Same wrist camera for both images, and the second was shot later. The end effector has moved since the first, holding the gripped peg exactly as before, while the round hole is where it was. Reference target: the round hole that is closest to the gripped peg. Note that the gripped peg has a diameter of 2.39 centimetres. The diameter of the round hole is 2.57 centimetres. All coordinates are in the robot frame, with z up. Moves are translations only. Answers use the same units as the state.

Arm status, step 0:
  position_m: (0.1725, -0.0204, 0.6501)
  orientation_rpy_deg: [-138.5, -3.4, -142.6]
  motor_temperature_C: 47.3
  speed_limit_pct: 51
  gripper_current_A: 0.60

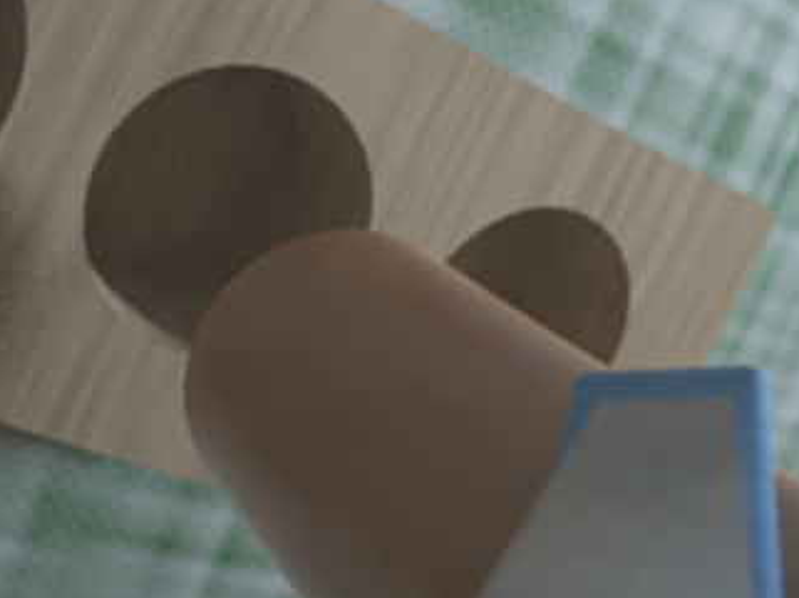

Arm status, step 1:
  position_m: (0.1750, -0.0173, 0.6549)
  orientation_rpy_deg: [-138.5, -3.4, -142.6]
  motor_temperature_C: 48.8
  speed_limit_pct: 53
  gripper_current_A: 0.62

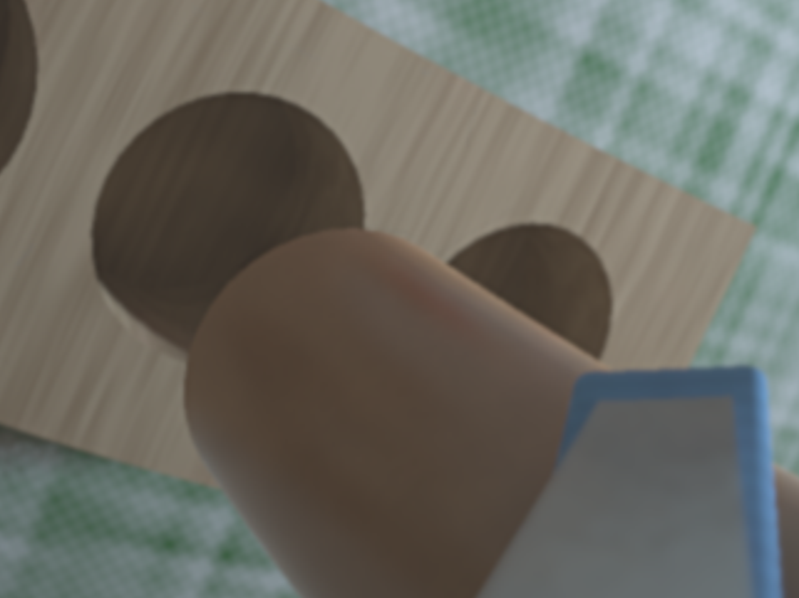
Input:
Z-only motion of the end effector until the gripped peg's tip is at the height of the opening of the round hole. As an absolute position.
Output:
(0.1750, -0.0173, 0.6357)
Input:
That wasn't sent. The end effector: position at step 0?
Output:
(0.1725, -0.0204, 0.6501)
